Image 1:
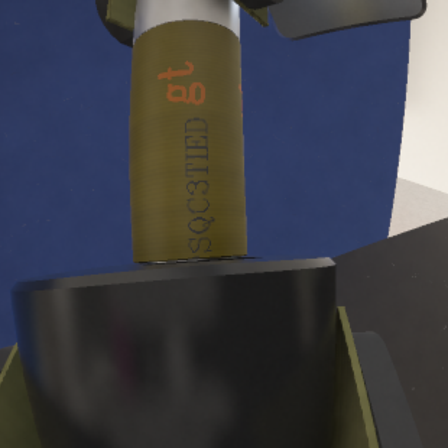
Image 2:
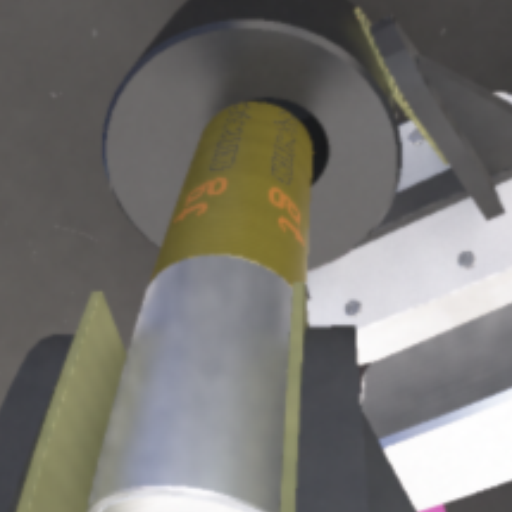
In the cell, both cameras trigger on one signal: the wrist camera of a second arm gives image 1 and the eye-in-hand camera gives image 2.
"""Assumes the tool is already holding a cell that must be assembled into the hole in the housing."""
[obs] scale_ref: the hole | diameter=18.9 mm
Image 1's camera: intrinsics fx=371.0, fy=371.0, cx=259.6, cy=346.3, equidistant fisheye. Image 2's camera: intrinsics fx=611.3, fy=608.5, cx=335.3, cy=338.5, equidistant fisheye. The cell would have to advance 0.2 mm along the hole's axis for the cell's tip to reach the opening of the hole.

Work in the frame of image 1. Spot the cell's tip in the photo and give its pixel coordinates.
[190, 259]
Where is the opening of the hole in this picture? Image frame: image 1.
[202, 260]
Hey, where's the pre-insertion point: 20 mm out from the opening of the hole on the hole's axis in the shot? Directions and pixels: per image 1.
[198, 137]
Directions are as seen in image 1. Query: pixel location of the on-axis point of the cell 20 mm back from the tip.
[186, 139]
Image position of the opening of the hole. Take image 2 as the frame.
[270, 150]
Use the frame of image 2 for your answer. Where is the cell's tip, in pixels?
[255, 152]
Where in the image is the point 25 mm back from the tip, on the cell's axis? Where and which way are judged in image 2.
[236, 247]
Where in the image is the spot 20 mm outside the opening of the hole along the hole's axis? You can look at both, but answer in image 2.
[258, 222]
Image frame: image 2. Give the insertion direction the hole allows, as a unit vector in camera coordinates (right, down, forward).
[-0.01, -0.72, 0.69]
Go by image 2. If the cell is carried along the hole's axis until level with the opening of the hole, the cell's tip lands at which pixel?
[255, 152]
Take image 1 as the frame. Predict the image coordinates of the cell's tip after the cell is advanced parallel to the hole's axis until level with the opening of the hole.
[190, 260]
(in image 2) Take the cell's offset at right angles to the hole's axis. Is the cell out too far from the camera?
Yes
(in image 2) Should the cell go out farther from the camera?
No
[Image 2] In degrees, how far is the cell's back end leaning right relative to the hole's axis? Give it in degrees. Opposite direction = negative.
0
